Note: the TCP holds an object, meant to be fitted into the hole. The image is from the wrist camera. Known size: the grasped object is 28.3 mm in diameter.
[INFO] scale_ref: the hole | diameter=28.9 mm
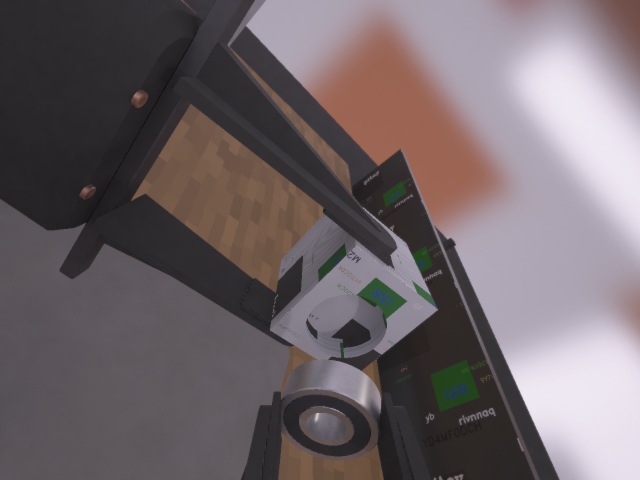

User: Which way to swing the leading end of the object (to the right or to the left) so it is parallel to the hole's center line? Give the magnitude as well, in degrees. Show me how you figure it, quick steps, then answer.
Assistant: Leading end at [332, 396]
10 mm back along its center line: [326, 426]
If it were straight, that would be at [333, 428]
The difference has a component of 7.7 px to the left
At about 3.72 px/mm, that's 7.7 / 3.72 = 2.1 mm
Its rear end leans asin(2.1 / 10) = 12° that way, so its leading end points to the right
Final answer: Left, 12°
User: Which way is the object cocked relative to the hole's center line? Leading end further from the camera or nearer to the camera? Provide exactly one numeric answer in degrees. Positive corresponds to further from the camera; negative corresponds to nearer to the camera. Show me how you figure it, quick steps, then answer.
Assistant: Leading end at [332, 396]
10 mm back along its center line: [326, 426]
If it were straight, that would be at [333, 428]
The difference has a component of 1.0 px nearer to the camera
At about 2.41 px/mm, that's 1.0 / 2.41 = 0.4 mm
Its rear end leans asin(0.4 / 10) = 2° that way, so its leading end points further from the camera
Final answer: 2
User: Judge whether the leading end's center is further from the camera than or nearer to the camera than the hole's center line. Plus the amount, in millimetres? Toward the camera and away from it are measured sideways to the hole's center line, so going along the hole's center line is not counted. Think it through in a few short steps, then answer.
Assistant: Leading end at [332, 396], hole at [346, 327]
Gap along the axis ≈ 25.8 mm
Pushed straight in, it lands at [329, 335]
Its miss has a component of 5.9 px further from the camera
Scale that way ≈ 2.16 px/mm
Offset = 5.9 / 2.16 = 2.7 mm
Final answer: Further, 2.7 mm
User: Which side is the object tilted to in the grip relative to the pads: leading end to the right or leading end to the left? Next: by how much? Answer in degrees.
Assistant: Right, 12°
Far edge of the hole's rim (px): [348, 357]
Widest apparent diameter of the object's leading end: 97 px
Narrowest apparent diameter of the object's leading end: 66 px
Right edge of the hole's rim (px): [386, 324]
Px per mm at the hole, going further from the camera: 2.2
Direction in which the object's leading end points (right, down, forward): [0.20, -0.43, 0.88]
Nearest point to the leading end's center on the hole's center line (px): [352, 388]
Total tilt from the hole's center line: 12°
